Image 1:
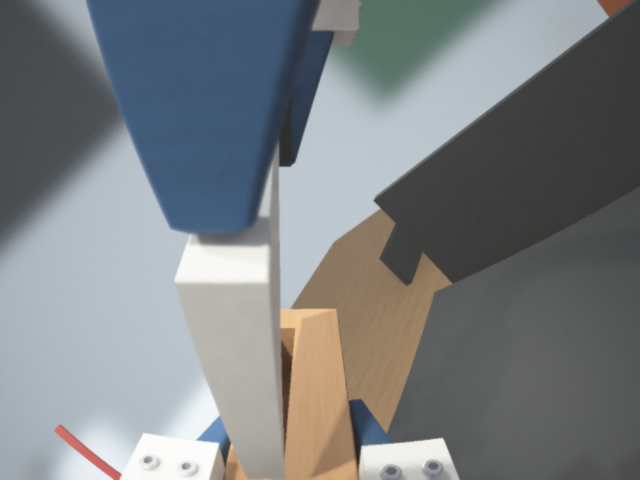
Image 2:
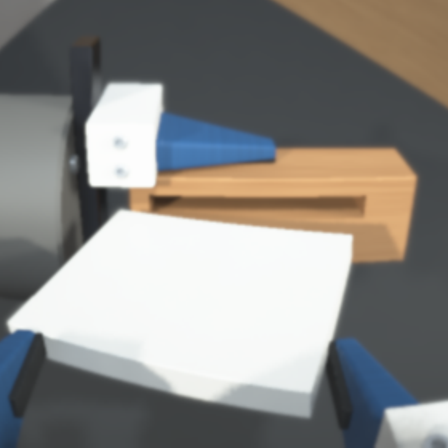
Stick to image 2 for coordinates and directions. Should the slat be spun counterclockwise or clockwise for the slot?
Clockwise

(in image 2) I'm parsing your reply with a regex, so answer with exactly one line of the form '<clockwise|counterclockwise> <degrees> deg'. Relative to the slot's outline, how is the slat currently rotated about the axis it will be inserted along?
counterclockwise 5 deg

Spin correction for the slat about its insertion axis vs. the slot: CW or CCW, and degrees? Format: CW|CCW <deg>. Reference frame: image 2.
CW 5

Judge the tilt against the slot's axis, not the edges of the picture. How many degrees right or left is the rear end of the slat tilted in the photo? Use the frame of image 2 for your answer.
19° left.

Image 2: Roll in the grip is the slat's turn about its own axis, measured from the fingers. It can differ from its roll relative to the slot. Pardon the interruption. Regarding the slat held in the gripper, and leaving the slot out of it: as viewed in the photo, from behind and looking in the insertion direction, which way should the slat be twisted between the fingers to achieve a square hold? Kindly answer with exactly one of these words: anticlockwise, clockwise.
clockwise

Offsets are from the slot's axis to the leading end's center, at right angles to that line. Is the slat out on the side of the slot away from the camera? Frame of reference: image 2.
No

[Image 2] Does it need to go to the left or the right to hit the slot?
right

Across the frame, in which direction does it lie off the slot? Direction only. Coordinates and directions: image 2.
left
